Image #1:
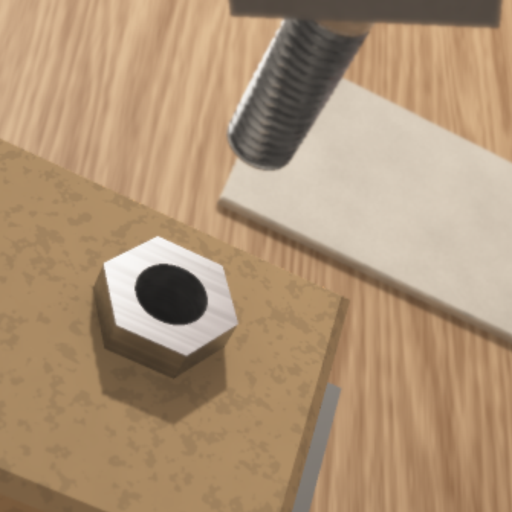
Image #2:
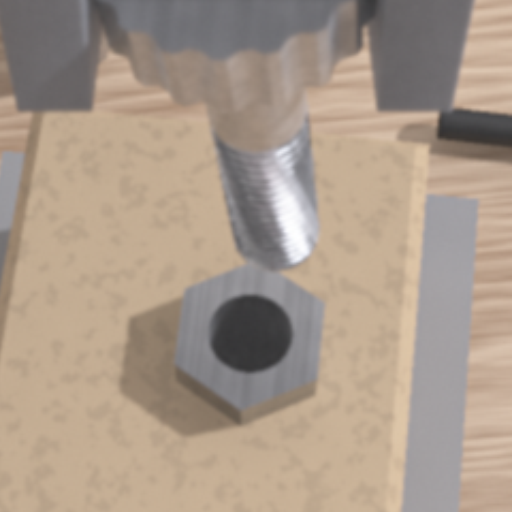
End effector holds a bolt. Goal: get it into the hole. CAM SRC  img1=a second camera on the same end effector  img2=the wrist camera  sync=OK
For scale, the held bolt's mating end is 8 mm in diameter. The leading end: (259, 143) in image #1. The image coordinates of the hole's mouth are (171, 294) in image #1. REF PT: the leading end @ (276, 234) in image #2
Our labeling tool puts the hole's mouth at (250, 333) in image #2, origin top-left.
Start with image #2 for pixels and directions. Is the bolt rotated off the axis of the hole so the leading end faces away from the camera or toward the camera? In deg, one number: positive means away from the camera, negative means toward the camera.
0
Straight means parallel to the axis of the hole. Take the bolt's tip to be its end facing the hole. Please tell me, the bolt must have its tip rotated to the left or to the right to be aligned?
To the left.
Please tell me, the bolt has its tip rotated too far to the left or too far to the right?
Too far to the right.
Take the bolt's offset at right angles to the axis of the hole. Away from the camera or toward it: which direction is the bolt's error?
Toward the camera.
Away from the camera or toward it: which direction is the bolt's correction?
Away from the camera.
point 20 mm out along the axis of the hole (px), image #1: (226, 189)
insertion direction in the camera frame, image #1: [-0.42, 0.61, 0.67]
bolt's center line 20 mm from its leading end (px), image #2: (259, 120)
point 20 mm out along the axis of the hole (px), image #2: (252, 252)
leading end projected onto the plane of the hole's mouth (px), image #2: (269, 343)
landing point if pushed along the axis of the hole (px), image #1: (184, 284)
